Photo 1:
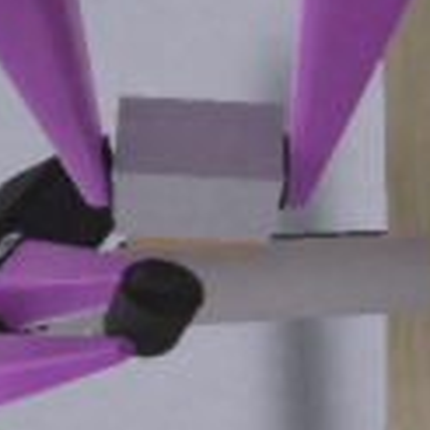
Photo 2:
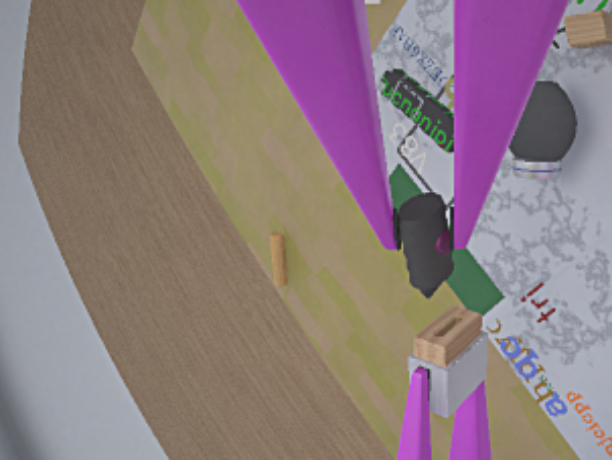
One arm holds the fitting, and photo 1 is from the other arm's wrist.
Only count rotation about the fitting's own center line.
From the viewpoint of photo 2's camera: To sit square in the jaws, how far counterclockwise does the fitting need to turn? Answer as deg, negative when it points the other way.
+28
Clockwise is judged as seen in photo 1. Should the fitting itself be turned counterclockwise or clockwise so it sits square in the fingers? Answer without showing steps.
clockwise
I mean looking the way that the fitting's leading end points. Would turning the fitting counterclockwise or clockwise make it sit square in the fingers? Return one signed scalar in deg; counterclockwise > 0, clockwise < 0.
+28
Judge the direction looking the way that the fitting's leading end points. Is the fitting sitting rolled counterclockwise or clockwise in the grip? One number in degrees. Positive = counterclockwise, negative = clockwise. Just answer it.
-28
